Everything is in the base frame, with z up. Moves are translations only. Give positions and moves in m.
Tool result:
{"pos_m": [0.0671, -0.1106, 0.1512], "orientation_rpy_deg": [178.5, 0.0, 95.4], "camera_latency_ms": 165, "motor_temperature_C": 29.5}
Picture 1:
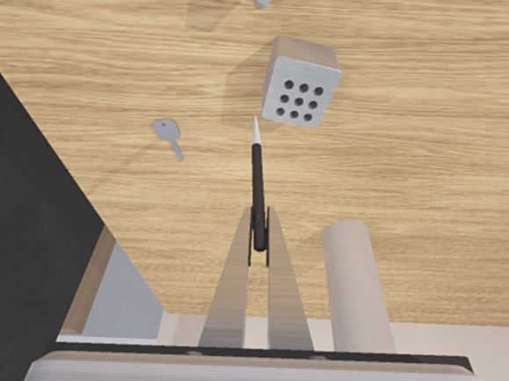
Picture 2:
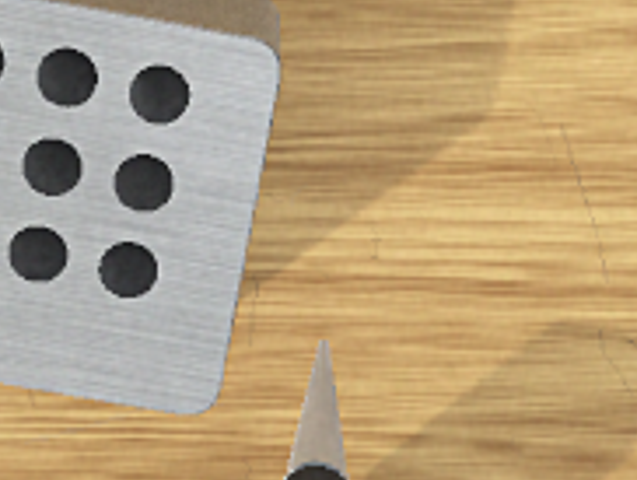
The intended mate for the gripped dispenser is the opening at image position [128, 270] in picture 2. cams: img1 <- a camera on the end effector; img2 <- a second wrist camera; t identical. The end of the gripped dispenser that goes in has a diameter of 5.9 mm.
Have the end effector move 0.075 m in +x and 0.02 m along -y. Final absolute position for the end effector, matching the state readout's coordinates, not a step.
[0.1421, -0.1306, 0.1512]

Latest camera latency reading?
165 ms
